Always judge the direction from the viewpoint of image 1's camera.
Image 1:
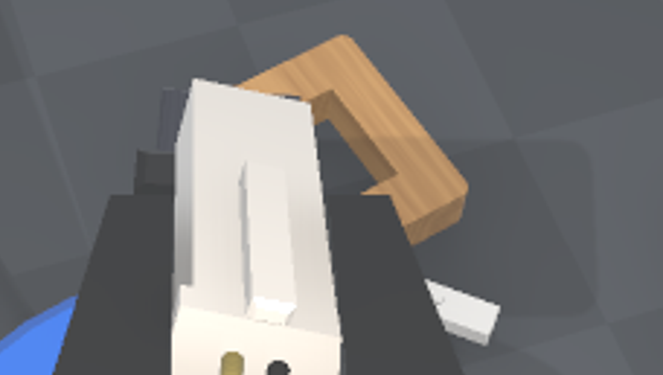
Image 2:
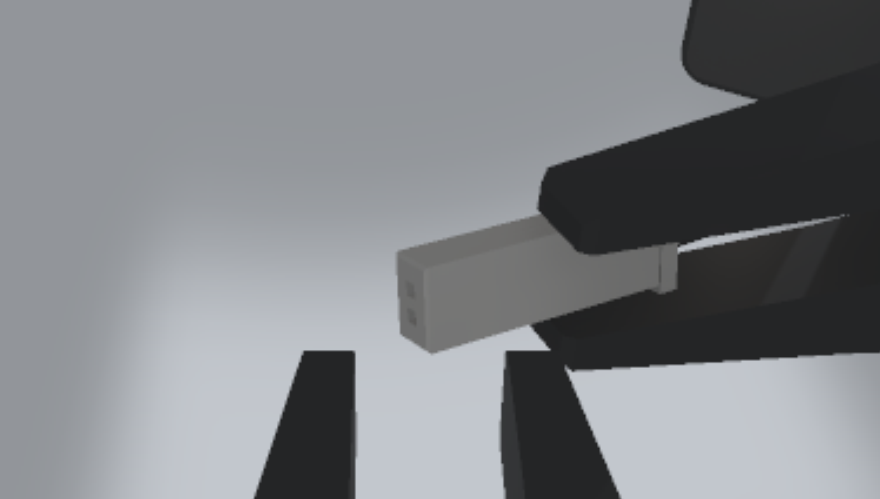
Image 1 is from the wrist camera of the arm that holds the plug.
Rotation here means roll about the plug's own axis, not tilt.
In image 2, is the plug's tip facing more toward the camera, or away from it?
Toward

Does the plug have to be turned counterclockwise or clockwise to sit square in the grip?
Counterclockwise

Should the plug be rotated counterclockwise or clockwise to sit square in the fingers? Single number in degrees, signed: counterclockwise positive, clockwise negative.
+14
